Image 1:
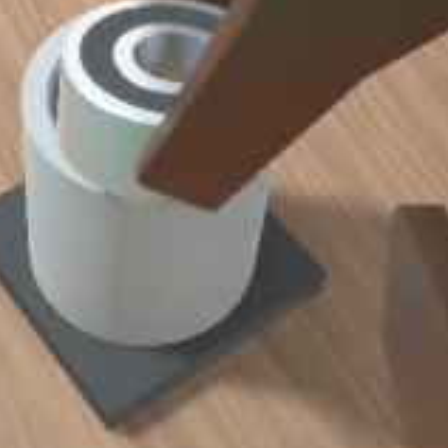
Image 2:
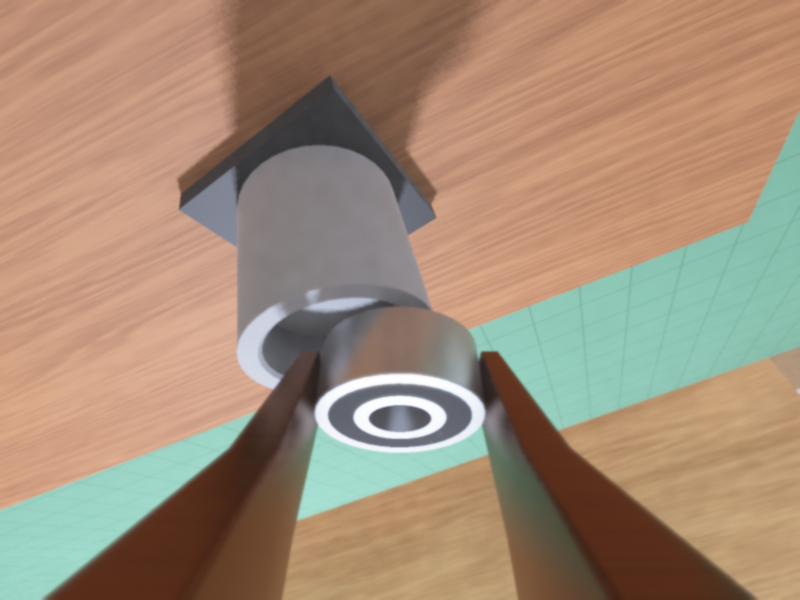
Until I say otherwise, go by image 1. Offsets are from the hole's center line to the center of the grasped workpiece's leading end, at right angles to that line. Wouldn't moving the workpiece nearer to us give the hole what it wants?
No
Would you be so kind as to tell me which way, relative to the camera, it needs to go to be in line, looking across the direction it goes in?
Away from the camera
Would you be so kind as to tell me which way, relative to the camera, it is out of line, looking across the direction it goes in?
Toward the camera
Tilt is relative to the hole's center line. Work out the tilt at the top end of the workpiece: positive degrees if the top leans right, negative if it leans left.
+2°
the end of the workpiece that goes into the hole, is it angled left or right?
left
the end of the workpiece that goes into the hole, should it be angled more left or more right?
right
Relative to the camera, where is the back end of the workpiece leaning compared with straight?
Away from the camera
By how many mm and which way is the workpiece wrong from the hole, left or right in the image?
2.5 mm right
